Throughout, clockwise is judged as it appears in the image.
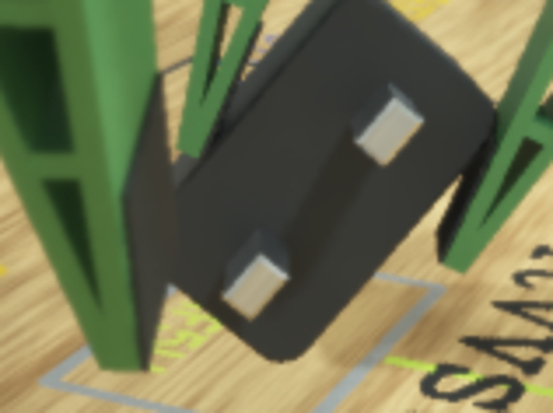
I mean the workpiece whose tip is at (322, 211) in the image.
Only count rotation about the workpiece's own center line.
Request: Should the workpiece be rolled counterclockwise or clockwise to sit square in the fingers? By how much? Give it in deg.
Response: counterclockwise, 17°
